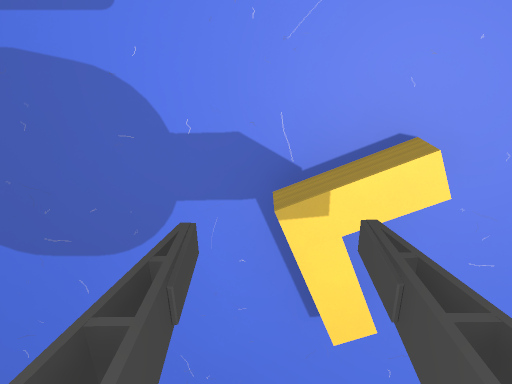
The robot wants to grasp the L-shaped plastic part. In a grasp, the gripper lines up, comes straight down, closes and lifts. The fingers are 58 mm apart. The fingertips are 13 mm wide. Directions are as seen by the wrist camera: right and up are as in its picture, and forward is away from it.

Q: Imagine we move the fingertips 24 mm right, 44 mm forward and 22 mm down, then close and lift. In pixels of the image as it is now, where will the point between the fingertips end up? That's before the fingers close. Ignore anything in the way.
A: (321, 270)

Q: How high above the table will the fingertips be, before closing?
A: 16 mm

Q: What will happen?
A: It's held firmly, and lifts cleanly.

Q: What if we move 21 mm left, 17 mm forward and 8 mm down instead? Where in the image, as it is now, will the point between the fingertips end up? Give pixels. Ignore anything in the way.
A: (224, 250)

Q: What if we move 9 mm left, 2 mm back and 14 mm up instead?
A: (252, 197)

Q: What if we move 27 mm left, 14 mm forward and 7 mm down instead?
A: (208, 249)

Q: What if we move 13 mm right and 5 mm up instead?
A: (313, 223)
